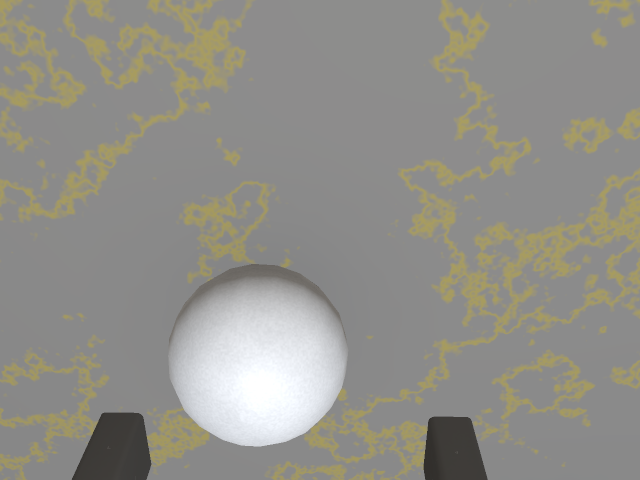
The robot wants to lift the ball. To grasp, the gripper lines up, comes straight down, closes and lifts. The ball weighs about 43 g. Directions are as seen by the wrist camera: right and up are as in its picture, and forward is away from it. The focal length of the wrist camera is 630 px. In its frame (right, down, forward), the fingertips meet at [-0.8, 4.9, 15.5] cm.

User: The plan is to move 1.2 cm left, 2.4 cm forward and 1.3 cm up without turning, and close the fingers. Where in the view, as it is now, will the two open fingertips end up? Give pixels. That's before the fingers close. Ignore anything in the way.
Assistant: [130, 365] and [369, 368]

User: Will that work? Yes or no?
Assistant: Yes
